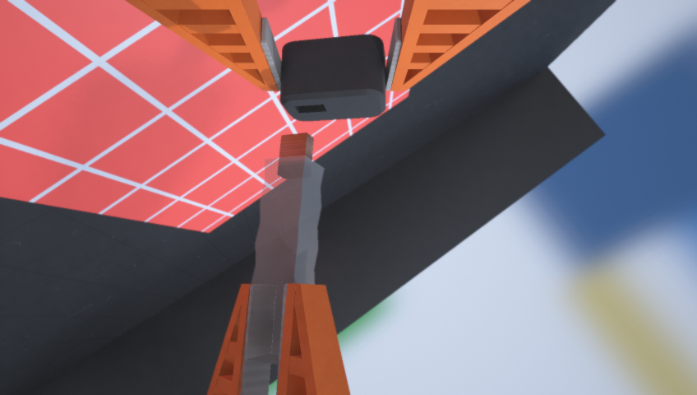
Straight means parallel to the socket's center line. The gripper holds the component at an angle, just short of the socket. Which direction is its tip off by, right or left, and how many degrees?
Right, 3 degrees

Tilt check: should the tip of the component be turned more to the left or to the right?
left

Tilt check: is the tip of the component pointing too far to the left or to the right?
right

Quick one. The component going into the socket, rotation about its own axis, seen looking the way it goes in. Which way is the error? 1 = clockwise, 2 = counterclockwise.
2

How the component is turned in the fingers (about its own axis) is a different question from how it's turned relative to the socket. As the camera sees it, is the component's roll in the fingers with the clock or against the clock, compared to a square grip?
with the clock

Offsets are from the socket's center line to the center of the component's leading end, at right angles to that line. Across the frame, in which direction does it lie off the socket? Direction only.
left

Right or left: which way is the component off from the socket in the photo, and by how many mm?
Left, 3.1 mm

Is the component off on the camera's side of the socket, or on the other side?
the camera's side

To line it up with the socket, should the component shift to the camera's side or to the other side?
the other side
